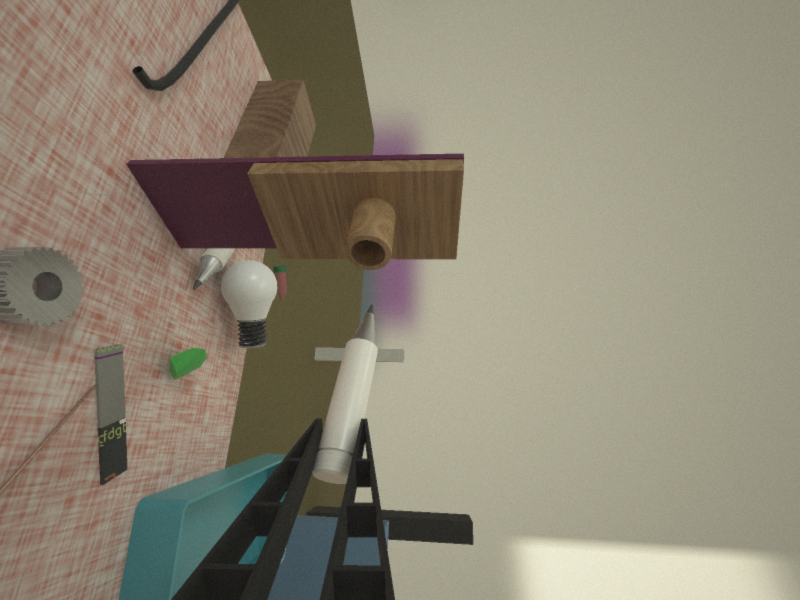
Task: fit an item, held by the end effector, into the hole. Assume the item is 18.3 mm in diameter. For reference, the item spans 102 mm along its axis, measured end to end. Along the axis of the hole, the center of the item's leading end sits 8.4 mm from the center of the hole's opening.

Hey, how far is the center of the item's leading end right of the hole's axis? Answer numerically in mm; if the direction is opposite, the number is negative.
7.0
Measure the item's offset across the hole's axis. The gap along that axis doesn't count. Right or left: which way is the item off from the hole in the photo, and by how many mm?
Right, 7.0 mm
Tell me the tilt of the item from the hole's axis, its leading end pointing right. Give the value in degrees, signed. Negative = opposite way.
4
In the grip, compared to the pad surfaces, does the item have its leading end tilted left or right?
right
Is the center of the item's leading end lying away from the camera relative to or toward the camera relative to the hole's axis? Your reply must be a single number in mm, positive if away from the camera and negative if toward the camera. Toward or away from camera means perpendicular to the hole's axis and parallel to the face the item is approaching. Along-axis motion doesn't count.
35.2
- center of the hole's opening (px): [368, 253]
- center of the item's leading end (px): [371, 305]
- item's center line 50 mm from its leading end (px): [355, 375]
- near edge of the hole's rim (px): [370, 240]
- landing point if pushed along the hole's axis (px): [373, 295]
